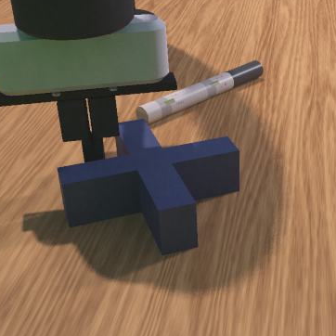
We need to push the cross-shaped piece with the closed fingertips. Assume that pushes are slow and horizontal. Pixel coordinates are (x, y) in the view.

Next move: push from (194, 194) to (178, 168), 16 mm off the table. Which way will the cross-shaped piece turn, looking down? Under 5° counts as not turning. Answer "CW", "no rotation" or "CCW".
CCW
